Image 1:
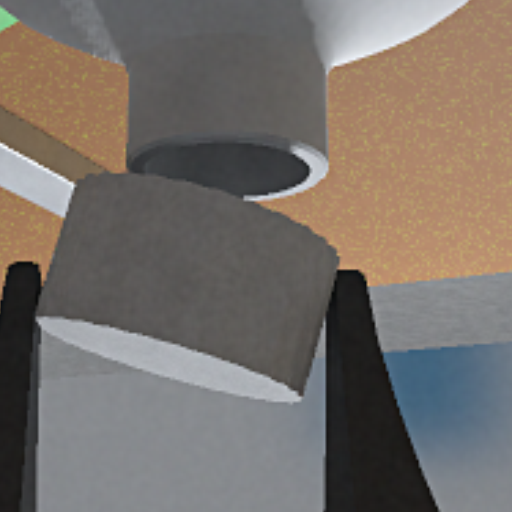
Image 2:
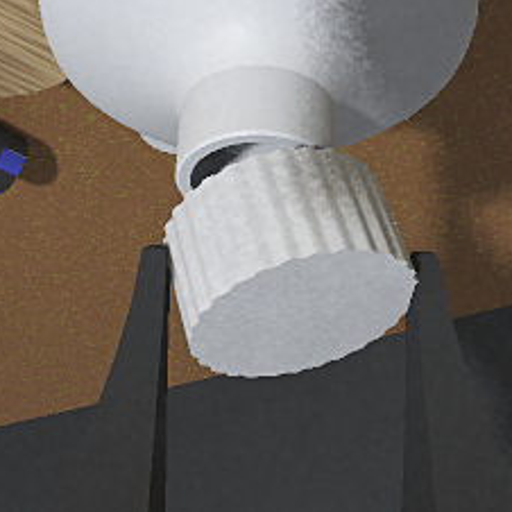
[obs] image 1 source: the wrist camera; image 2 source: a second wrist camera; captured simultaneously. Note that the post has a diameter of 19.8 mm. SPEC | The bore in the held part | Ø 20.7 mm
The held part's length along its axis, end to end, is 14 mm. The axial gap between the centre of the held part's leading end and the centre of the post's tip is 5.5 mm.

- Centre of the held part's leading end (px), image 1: [206, 225]
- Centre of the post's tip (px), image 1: [227, 171]
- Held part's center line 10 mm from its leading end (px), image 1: [177, 324]
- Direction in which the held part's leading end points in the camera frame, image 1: [0.28, -0.95, 0.13]
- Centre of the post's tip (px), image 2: [257, 182]
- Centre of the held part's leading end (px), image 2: [273, 221]
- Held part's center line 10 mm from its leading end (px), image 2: [296, 291]
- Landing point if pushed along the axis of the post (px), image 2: [273, 182]
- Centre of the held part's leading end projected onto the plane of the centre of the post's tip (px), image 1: [207, 171]

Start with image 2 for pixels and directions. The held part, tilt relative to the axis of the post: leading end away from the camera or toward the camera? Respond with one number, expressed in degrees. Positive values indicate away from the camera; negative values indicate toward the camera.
+3.0

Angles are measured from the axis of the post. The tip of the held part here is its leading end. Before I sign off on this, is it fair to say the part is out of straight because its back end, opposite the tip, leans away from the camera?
No

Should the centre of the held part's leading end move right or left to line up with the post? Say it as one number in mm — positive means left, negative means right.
+1.9

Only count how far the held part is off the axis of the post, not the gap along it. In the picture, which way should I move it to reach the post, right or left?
left

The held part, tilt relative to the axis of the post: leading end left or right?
Left

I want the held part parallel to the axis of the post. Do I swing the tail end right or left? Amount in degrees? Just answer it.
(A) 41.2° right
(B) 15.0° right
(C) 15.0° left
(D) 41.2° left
C

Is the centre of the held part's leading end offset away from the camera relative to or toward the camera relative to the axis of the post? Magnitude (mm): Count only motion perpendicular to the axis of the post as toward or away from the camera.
0.0 mm

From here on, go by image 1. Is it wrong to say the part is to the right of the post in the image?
Yes

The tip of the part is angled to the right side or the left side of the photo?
It is angled to the right side.

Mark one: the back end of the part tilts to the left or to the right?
left

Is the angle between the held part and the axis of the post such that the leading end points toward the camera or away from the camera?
Toward

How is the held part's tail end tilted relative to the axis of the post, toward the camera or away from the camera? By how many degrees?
Away, 2.3°
